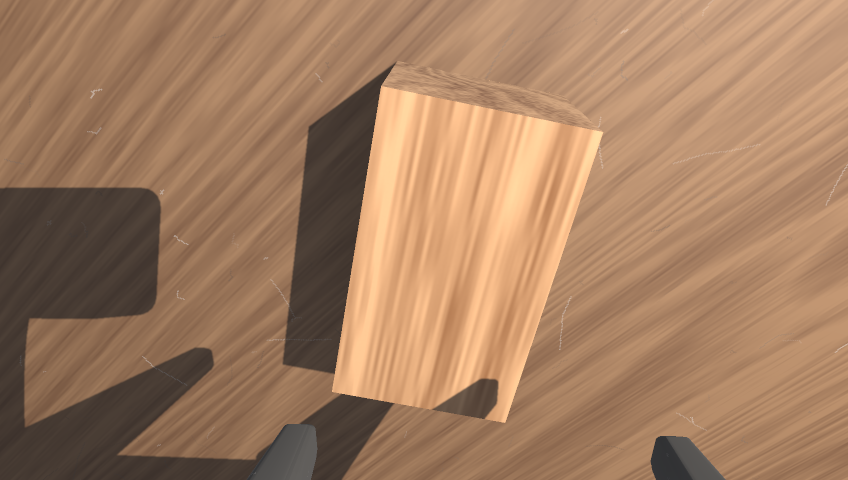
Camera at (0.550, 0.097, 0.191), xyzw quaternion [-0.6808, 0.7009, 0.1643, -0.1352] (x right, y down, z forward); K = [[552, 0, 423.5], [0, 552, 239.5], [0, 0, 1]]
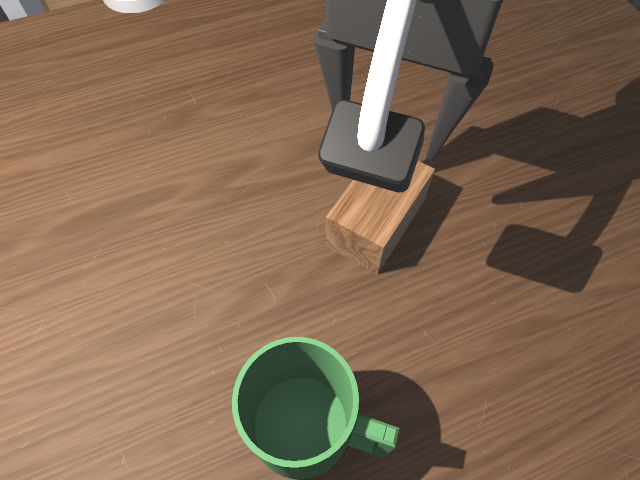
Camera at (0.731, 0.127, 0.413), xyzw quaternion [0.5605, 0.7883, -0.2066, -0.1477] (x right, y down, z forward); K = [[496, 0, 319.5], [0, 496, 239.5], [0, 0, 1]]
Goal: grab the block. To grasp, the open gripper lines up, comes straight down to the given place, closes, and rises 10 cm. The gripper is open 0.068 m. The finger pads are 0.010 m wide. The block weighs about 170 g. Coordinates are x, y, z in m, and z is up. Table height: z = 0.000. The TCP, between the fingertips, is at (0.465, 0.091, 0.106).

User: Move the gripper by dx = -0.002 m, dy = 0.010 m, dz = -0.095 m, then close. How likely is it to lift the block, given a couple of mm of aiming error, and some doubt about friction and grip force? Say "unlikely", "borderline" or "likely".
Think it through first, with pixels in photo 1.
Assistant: Open fingertips: (344, 249) and (532, 253)
Their height above the table: 0.011 m
Way in: clear.
The fingers overlap it by 0.041 m from their tips.
Width at the pads: 0.059 m
Once gripped, the pads press on it about 10° from head-on.
Weight: about 170 g
Center of mass: (450, 239), 0.012 m horizontally from the middle of where it's gripped
The pads can hold that.
Answer: likely
